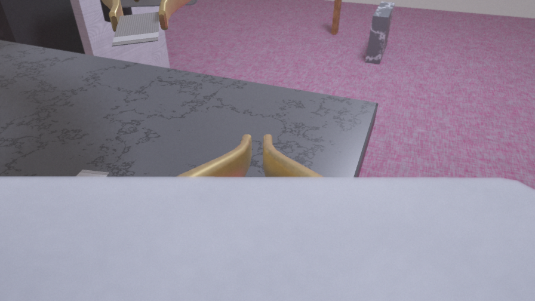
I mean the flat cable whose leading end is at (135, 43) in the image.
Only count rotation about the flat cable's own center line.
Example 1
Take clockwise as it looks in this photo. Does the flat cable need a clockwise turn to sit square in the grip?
Yes
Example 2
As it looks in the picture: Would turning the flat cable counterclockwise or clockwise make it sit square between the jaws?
Clockwise
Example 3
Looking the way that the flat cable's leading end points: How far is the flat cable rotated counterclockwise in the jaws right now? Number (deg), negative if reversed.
-4
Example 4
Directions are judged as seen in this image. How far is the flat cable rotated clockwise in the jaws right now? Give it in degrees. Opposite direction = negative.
-4
